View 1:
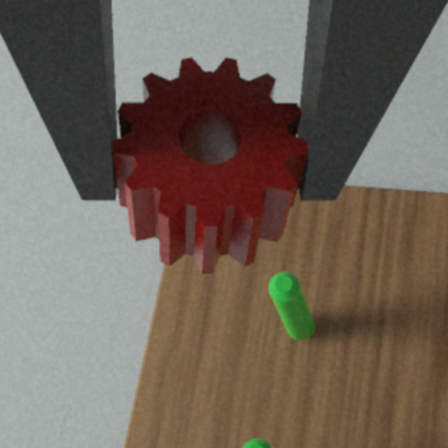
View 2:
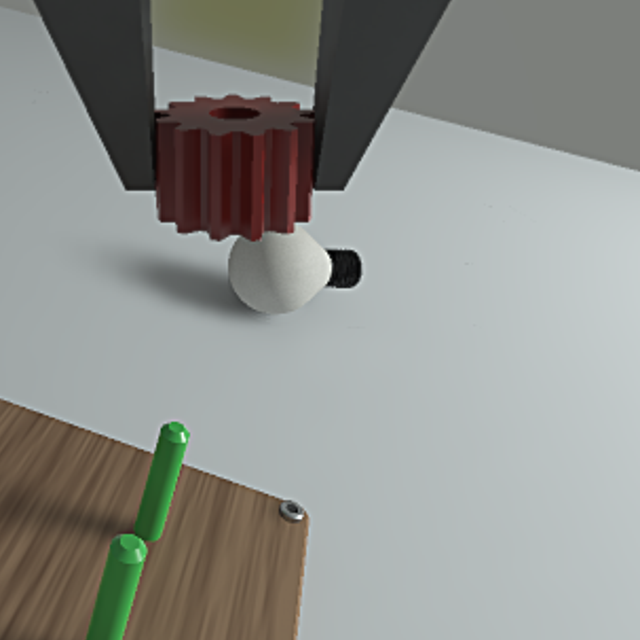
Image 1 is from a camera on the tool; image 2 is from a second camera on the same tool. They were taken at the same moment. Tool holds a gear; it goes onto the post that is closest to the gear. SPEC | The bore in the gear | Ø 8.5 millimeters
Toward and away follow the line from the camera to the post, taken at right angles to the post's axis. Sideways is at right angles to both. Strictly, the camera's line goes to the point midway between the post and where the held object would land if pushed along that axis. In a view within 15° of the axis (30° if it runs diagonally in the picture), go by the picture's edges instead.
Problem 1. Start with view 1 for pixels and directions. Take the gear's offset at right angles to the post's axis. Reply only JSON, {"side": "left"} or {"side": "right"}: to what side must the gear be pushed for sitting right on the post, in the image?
{"side": "right"}
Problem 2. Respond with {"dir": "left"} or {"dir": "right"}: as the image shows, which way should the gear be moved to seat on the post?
{"dir": "right"}
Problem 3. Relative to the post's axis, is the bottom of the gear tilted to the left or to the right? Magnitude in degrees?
left, 13 degrees
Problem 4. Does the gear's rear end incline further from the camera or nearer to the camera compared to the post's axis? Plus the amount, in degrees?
nearer, 5 degrees
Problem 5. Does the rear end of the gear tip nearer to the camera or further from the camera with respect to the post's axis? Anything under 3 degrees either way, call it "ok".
nearer
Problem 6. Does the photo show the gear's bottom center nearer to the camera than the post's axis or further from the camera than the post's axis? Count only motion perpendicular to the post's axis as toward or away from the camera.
nearer
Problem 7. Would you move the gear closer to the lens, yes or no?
No
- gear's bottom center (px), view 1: [206, 192]
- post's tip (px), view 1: [283, 284]
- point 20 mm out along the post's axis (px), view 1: [269, 249]
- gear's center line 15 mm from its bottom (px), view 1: [209, 144]
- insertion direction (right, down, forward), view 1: [0.24, 0.45, 0.86]
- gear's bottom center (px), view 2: [233, 210]
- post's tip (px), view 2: [130, 542]
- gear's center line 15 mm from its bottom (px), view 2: [234, 124]
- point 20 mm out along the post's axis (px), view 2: [154, 455]
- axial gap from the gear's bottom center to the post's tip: 65.3 mm
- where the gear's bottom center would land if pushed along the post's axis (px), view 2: [149, 510]
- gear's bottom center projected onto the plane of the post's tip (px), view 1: [271, 323]
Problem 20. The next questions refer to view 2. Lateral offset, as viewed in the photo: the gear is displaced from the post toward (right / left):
Right
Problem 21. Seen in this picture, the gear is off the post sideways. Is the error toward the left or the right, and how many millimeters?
Toward the right, 1.9 mm
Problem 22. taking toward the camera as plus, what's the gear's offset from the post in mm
-9.0 mm
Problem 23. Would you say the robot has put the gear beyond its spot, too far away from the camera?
Yes
